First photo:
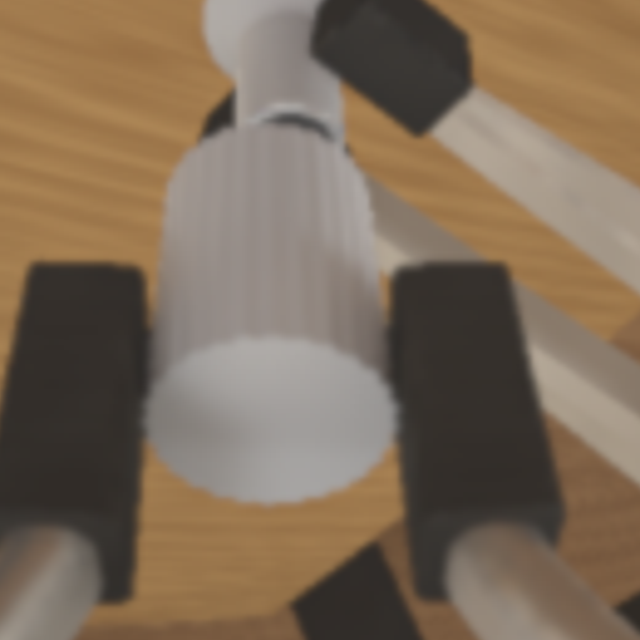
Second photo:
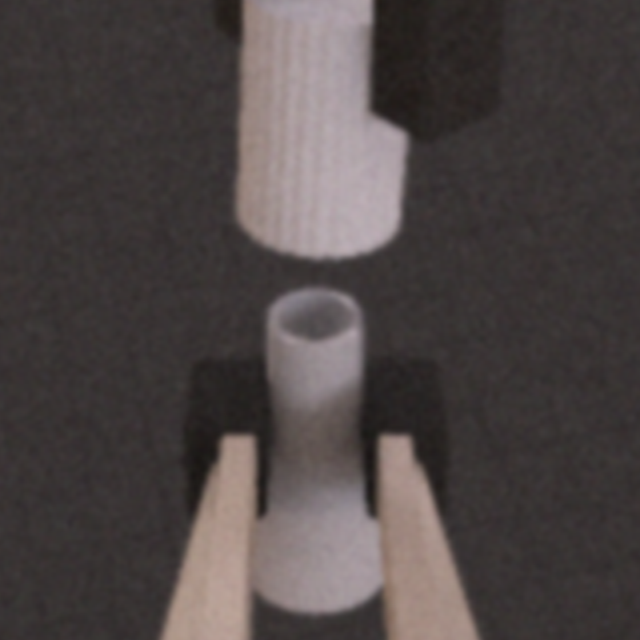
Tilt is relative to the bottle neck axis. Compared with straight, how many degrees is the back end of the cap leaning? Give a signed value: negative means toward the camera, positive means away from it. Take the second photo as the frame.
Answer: +2°

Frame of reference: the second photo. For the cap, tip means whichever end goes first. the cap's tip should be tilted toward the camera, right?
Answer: no

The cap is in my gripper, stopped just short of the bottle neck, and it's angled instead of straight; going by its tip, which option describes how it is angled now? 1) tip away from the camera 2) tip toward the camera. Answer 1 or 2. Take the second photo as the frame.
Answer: 2

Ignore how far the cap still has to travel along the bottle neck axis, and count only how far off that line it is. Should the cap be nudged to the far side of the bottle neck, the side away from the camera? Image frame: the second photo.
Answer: No

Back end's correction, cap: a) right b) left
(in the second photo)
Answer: b
